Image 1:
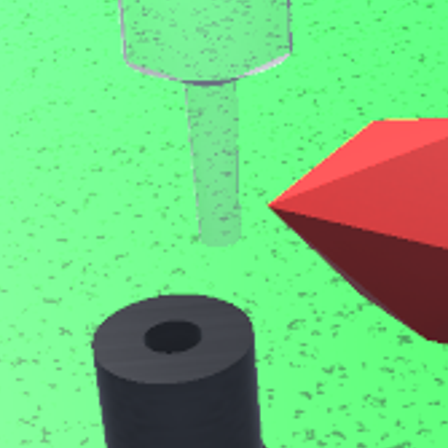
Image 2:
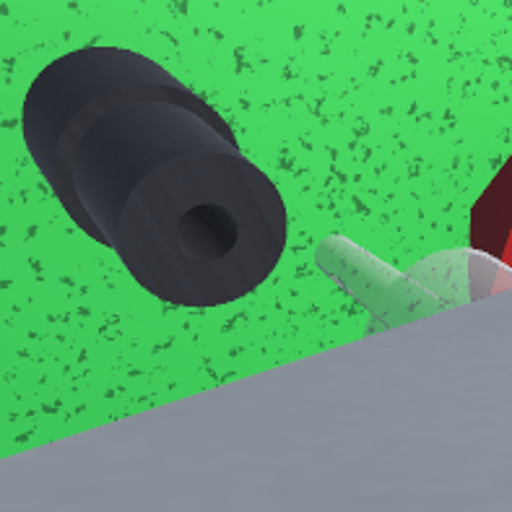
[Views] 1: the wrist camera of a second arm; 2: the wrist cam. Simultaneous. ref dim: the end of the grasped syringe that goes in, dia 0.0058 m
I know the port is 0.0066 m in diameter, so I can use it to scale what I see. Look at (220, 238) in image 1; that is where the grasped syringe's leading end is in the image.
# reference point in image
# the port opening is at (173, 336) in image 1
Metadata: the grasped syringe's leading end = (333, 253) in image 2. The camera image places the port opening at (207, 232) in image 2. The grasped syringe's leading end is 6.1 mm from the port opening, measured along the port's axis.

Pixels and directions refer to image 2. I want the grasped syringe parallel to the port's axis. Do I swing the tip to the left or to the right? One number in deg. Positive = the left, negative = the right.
-3.9
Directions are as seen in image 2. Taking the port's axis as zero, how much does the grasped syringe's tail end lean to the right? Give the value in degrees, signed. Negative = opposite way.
3.9
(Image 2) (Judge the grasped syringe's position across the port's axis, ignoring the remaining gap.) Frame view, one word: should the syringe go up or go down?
up
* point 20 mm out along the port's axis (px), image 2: (275, 308)
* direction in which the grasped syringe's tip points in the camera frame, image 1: [0.02, 0.89, 0.47]
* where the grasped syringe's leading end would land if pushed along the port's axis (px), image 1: (223, 283)
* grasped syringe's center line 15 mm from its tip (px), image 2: (403, 305)
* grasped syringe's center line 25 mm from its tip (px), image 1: (206, 29)
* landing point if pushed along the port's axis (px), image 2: (311, 234)
